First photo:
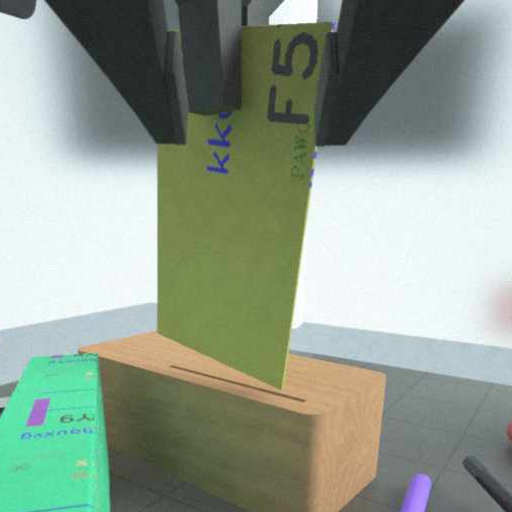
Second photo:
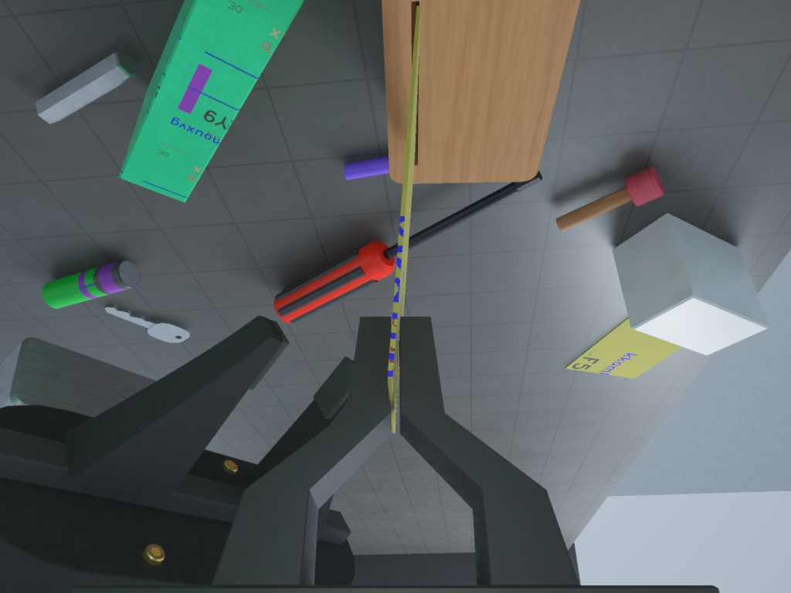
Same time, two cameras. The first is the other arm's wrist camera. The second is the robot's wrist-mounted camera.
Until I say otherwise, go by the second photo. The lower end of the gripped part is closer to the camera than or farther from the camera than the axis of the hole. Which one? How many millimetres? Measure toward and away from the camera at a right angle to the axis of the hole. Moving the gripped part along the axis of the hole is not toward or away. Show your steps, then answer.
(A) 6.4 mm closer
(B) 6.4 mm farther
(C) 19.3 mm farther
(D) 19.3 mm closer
The second photo: tip at (415, 89), hole at (415, 94)
The first photo: tip at (214, 359), hole at (230, 381)
Let g be the gap along the axis, d the offset away from the second photo's camera, and s the offset to the right in the second photo
s ≈ 0.2 mm
In the second photo it looks -1.2 mm out along the axis: 0.63 g + 0.78 d = -1.2
In the first photo it looks 7.1 mm out along the axis: 0.95 g - 0.2 d + 0.25 s = 7.1
Solving: g = 6.1 mm, d = -6.4 mm
=> A
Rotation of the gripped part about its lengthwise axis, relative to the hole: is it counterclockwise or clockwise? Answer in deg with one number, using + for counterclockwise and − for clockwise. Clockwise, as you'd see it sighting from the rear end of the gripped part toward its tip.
-1
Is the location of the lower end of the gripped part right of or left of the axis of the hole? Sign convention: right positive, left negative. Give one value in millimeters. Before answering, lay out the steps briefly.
Tip at (415, 89), hole at (415, 94)
Gap along the axis ≈ 6.1 mm
Pushed straight in, it lands at (415, 74)
Its miss has a component of 0.9 px right
Scale that way ≈ 3.64 px/mm
Offset = 0.9 / 3.64 = 0.2 mm
=> 0.2
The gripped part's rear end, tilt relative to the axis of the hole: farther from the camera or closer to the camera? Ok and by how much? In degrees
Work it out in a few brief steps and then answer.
Tip at (415, 89)
50 mm back along its center line: (403, 258)
If it were straight, that would be at (420, 239)
The difference has a component of 21.5 px farther from the camera
At about 2.65 px/mm, that's 21.5 / 2.65 = 8.1 mm
Its rear end leans asin(8.1 / 50) = 9° that way, so its tip points closer to the camera
=> 9° farther
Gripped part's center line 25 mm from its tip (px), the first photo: (219, 282)
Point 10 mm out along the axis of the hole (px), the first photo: (229, 350)
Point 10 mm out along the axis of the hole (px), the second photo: (415, 119)
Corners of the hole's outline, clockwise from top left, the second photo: (411, 3), (419, 2), (417, 164), (411, 164)
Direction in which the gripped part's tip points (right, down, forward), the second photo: [0.07, -0.92, 0.39]
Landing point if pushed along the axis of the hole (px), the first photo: (214, 377)
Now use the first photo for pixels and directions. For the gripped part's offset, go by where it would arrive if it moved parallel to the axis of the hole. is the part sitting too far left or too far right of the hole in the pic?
too far left
